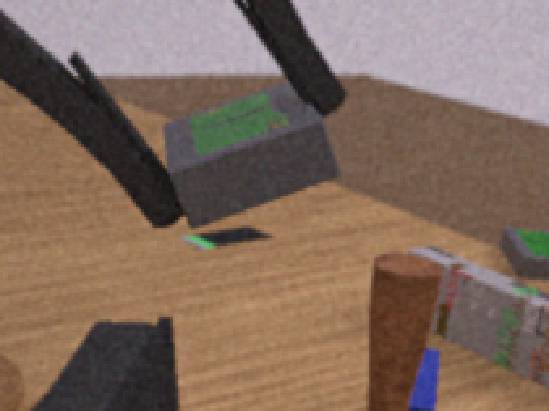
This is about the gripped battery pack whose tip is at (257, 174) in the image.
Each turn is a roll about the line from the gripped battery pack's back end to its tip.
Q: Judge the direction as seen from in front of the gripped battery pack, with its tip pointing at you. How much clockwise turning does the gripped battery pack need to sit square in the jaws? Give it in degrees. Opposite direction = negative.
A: -15.7
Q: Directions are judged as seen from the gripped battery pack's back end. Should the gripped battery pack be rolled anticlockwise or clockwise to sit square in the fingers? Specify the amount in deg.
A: 15.7° clockwise
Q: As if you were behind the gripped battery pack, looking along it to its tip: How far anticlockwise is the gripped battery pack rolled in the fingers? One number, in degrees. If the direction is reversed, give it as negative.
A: +15.7
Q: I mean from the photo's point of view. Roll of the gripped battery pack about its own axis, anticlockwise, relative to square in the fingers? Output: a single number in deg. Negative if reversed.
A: -15.7
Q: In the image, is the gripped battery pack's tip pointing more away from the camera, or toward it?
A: toward
